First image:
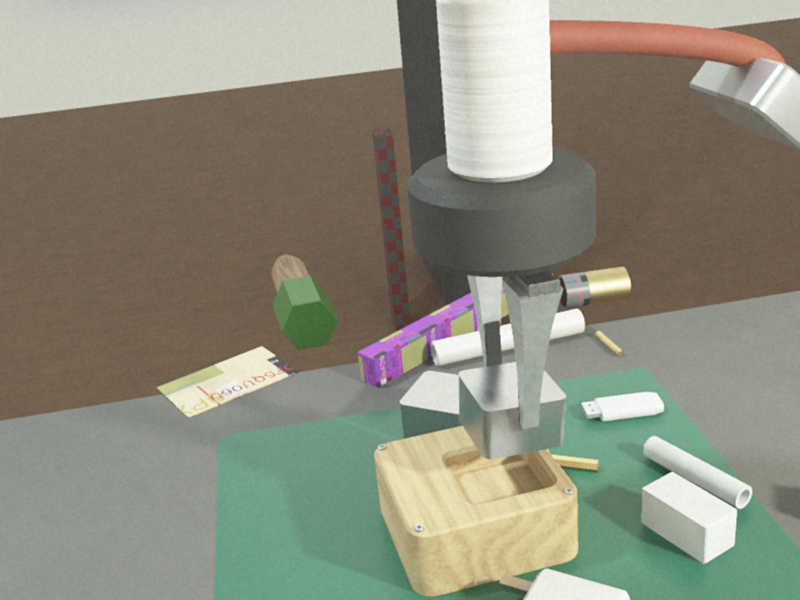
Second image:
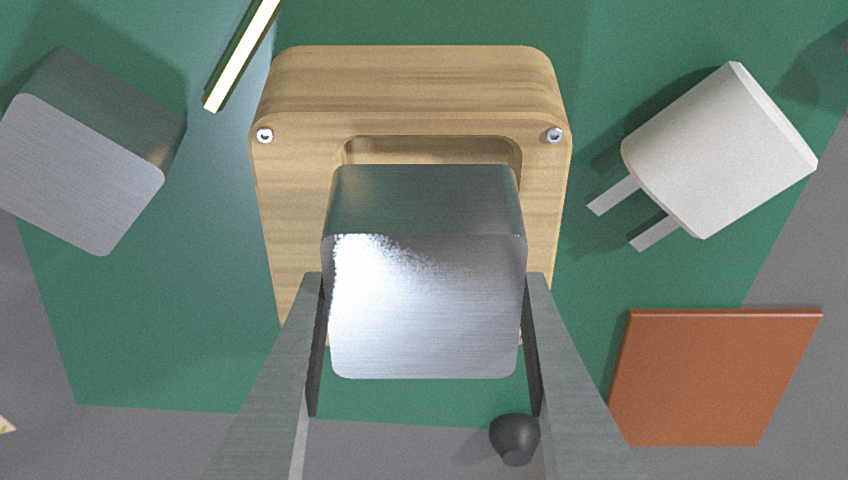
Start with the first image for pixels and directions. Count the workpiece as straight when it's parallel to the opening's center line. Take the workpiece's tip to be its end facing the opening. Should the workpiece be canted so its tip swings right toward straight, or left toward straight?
Right

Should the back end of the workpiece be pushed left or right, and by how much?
Left, 3.1°

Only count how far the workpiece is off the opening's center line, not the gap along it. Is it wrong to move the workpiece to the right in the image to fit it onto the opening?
Yes

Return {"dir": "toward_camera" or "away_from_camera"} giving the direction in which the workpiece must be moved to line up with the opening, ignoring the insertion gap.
{"dir": "toward_camera"}
